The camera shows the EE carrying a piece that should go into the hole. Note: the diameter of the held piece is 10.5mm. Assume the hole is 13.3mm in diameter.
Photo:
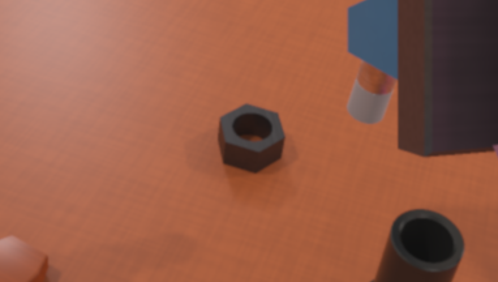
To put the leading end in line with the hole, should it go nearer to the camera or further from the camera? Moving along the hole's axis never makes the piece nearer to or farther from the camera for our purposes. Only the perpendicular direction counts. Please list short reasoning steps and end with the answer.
Leading end at (365, 111), hole at (427, 237)
Gap along the axis ≈ 3.9 mm
Pushed straight in, it lands at (362, 121)
Its miss has a component of 90.3 px further from the camera
Scale that way ≈ 2.78 px/mm
Offset = 90.3 / 2.78 = 32.5 mm
So: nearer
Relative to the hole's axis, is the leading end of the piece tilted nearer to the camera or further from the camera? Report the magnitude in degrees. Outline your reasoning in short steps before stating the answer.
Leading end at (365, 111)
10 mm back along its center line: (374, 84)
If it were straight, that would be at (372, 84)
The difference has a component of 0.5 px further from the camera
At about 2.39 px/mm, that's 0.5 / 2.39 = 0.2 mm
Its rear end leans asin(0.2 / 10) = 1° that way, so its leading end points nearer to the camera
So: 1 degree nearer
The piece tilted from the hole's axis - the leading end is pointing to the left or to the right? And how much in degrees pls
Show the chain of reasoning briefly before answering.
Leading end at (365, 111)
10 mm back along its center line: (374, 84)
If it were straight, that would be at (372, 84)
The difference has a component of 2.4 px to the right
At about 3.73 px/mm, that's 2.4 / 3.73 = 0.6 mm
Its rear end leans asin(0.6 / 10) = 3° that way, so its leading end points to the left
So: 3 degrees left
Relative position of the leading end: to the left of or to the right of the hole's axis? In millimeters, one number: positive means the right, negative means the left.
-24.8
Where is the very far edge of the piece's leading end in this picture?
(369, 100)
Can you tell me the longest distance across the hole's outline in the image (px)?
56
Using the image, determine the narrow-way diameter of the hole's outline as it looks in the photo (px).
42
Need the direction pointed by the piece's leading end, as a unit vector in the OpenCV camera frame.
[-0.26, 0.79, 0.56]
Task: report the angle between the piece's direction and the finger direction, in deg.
52
